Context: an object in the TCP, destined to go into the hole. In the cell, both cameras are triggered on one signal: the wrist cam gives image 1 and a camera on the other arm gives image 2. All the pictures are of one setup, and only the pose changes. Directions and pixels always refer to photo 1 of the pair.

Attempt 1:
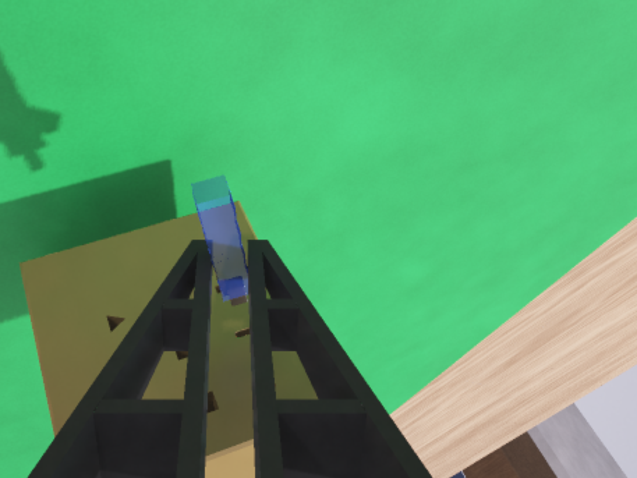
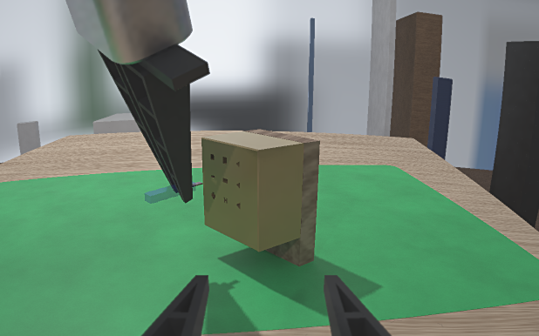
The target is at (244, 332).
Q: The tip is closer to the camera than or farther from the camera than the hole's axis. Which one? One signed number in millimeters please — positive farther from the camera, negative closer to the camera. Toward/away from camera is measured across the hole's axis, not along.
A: 2.1
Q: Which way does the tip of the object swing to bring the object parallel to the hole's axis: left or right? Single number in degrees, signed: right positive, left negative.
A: -7.5
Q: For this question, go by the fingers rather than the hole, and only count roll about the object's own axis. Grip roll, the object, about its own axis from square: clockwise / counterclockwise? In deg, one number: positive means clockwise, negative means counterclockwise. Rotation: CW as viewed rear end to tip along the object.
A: -13.9
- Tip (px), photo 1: (239, 302)
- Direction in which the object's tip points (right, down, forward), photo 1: [0.13, 0.60, 0.79]

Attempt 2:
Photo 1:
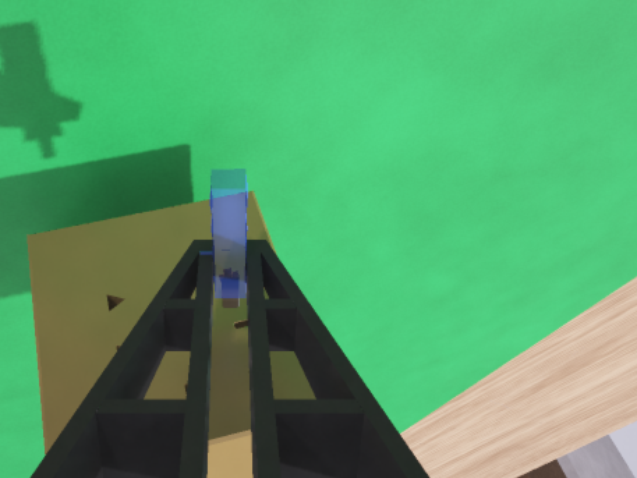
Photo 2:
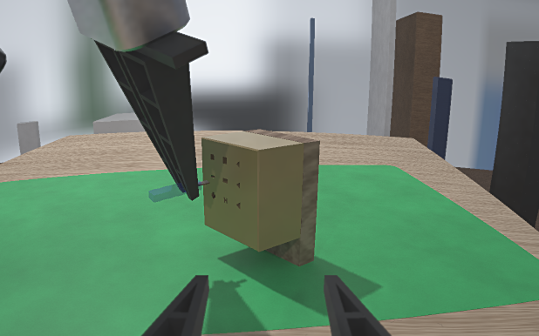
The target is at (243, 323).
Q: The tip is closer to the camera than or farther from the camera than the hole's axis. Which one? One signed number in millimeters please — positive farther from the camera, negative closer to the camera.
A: 1.4
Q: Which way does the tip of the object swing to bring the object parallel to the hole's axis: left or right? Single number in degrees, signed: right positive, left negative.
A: -0.6
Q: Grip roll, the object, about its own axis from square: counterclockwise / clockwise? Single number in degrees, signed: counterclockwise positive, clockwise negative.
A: 0.0
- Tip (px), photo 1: (230, 305)
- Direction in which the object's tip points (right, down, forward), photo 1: [0.01, 0.66, 0.75]

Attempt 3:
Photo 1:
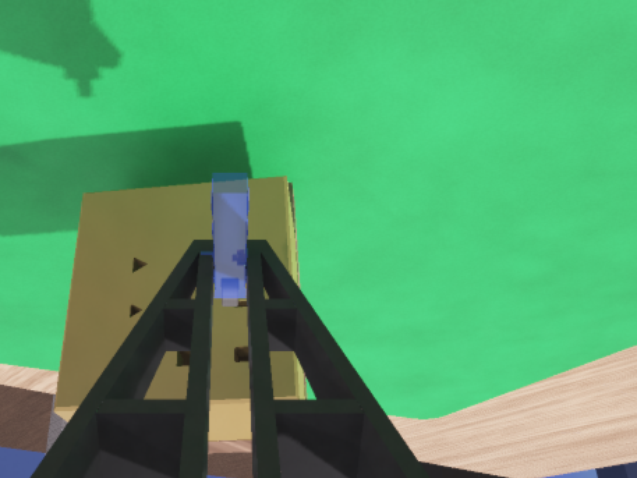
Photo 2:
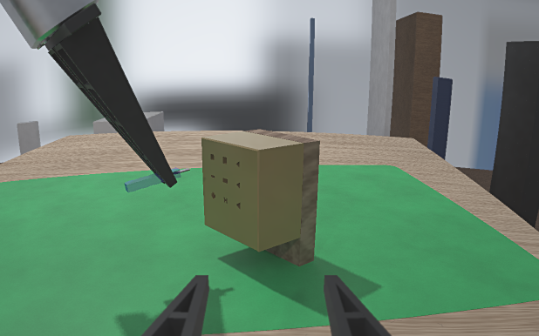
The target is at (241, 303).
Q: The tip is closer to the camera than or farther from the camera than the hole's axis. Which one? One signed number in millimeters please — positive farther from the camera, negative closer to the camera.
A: -7.3
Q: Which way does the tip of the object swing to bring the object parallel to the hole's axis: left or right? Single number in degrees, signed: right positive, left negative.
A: 10.1
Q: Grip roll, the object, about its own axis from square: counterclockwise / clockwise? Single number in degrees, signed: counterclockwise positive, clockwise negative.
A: 0.0
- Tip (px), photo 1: (230, 304)
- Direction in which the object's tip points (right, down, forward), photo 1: [0.00, 0.64, 0.77]

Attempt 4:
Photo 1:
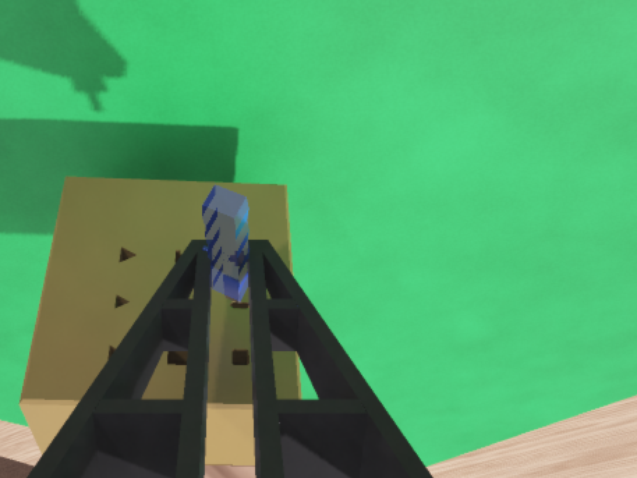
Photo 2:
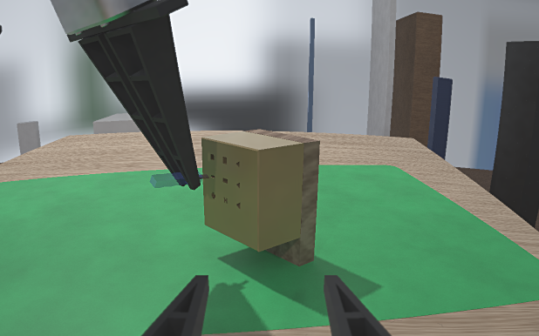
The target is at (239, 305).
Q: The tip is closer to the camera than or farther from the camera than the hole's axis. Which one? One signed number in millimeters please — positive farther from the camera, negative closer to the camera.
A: -1.7
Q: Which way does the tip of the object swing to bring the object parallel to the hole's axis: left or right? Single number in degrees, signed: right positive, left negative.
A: -4.6
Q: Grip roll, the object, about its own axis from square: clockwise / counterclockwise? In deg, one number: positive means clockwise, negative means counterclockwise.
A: 26.5
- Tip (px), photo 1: (232, 298)
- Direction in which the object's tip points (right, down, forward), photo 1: [0.04, 0.53, 0.85]

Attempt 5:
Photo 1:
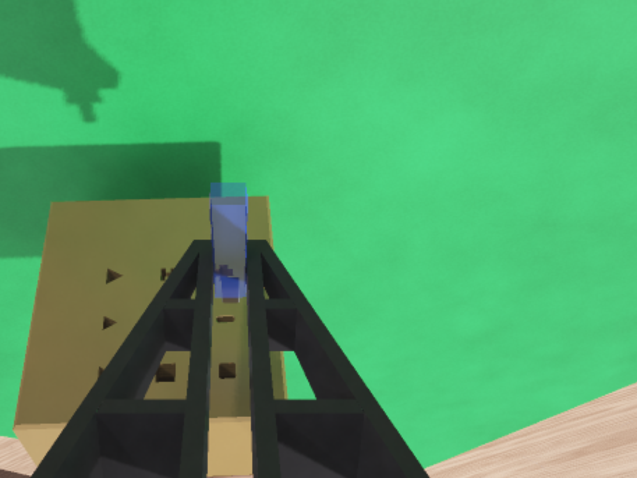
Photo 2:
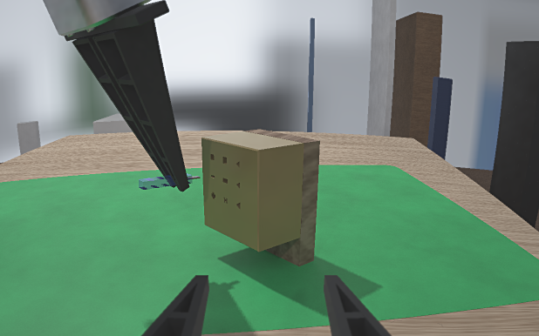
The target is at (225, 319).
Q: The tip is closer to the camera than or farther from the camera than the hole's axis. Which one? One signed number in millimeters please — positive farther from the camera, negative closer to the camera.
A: -1.1
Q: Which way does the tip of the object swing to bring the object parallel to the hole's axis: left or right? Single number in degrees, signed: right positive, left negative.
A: -0.7
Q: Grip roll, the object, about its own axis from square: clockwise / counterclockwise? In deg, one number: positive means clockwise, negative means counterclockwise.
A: 0.0
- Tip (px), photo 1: (230, 301)
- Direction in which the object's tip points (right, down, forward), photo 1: [0.01, 0.57, 0.82]

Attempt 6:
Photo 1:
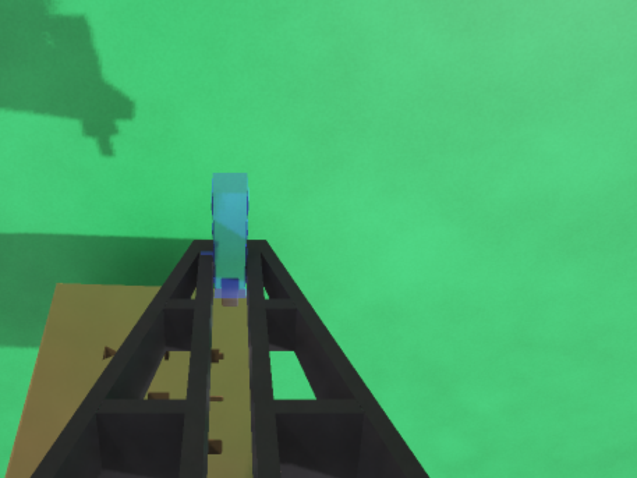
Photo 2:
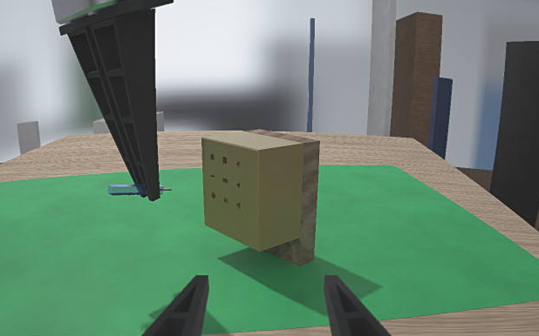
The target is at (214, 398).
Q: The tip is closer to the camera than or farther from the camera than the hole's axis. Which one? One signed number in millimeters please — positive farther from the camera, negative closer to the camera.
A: 3.0
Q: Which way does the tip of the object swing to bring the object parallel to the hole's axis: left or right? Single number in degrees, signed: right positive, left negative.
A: -2.5
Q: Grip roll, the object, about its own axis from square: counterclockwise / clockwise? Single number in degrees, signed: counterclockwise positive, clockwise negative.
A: 0.0
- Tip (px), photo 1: (230, 304)
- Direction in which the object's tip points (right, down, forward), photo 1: [0.00, 0.64, 0.77]
